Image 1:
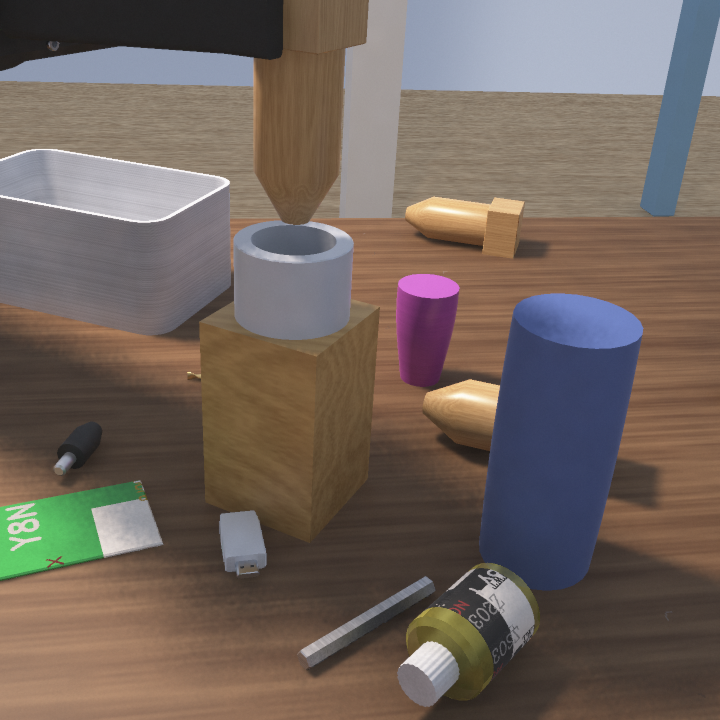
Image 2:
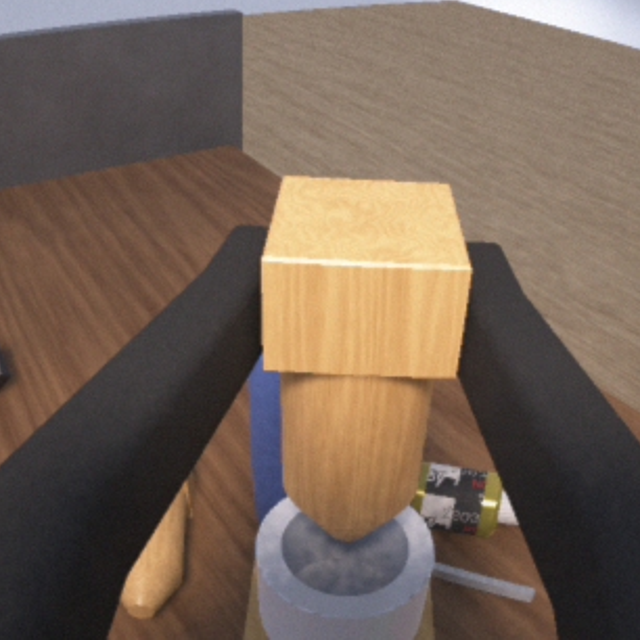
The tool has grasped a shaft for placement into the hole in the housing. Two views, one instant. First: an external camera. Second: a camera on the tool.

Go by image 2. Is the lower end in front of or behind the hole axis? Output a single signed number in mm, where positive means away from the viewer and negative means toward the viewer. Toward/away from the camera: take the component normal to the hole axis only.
0.5
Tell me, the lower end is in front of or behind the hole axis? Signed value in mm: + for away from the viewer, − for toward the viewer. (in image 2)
0.5
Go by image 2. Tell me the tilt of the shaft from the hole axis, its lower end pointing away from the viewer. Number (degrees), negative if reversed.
0
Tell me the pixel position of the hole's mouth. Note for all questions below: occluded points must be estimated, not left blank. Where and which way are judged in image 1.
(293, 239)
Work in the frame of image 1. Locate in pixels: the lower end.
(295, 220)
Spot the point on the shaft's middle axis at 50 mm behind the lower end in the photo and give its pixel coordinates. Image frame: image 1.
(298, 74)
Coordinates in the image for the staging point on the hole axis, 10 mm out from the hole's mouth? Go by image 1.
(294, 212)
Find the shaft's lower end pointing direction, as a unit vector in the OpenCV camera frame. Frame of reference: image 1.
[-0.06, 0.88, 0.46]
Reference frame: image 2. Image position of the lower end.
(347, 525)
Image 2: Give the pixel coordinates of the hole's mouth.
(345, 545)
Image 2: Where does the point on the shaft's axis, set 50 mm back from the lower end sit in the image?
(357, 364)
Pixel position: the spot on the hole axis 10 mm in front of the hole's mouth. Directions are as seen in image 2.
(347, 520)
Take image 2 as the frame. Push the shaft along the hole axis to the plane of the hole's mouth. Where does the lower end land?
(345, 543)
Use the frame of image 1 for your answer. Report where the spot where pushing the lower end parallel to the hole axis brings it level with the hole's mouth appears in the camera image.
(295, 240)
